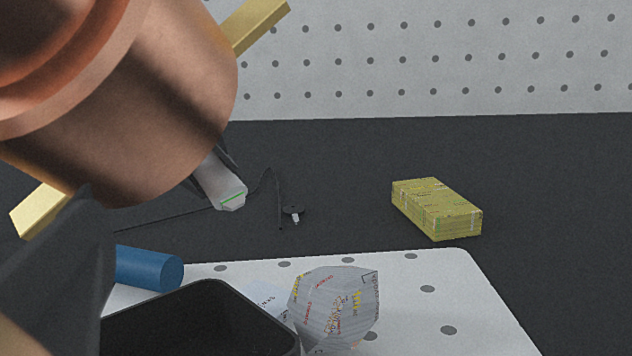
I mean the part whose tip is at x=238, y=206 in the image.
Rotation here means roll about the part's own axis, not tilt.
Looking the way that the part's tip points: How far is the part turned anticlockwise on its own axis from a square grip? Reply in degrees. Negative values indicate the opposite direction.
24

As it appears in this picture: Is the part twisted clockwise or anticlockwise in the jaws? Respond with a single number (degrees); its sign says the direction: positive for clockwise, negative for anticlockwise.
24
